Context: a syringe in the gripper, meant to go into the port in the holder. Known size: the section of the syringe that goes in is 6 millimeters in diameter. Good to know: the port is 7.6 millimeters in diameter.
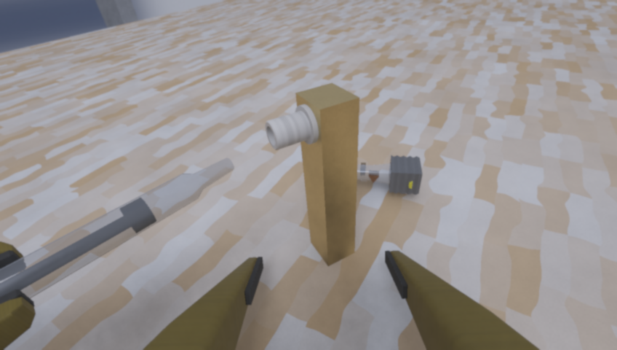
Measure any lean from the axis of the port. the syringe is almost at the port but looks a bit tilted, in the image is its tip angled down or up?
its tip is angled up.
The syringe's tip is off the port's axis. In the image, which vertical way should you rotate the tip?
Down
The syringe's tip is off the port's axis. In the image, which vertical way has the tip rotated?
Up
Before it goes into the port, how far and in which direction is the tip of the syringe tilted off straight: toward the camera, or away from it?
16° away from the camera
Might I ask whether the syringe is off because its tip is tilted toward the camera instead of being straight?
No
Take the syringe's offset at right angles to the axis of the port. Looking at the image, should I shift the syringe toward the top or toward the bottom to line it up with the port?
Shift it toward the top of the image.
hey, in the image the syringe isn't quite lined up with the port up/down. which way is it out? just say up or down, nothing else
down
